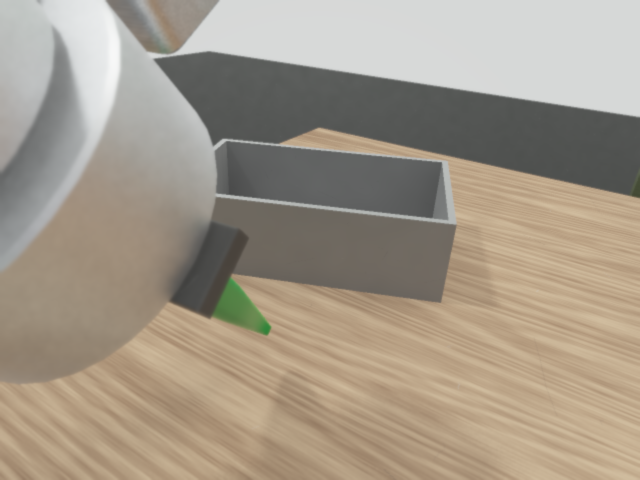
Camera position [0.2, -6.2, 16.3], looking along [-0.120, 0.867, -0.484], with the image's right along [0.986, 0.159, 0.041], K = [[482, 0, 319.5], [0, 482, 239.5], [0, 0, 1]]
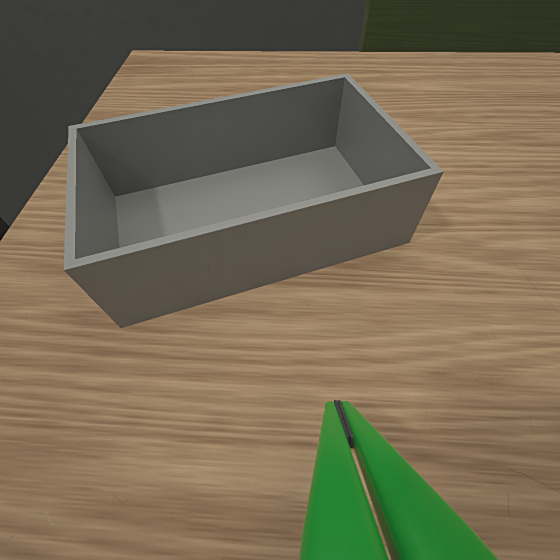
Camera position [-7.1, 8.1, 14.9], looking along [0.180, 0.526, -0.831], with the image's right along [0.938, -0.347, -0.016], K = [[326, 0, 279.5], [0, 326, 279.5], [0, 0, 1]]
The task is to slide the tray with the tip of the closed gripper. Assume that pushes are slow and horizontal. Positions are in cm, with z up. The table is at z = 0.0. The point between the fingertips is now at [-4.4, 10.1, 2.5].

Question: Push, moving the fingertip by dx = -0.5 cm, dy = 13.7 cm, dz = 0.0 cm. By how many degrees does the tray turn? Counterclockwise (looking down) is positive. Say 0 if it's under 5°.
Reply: -16

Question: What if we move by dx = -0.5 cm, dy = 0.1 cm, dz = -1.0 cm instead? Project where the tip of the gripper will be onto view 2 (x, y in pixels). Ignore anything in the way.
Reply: [320, 412]

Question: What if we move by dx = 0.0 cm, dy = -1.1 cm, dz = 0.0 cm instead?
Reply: [350, 435]
